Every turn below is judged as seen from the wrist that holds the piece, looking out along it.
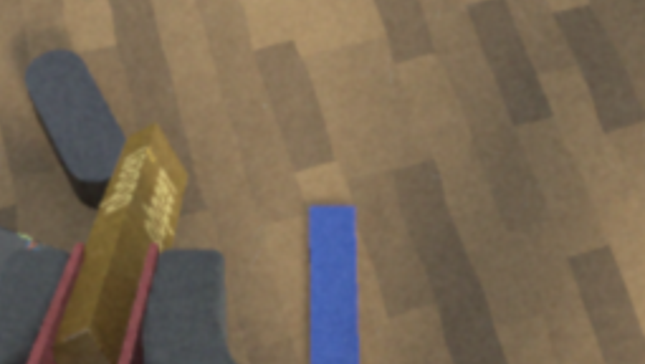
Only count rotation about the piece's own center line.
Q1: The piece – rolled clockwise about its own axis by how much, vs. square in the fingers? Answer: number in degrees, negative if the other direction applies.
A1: -28
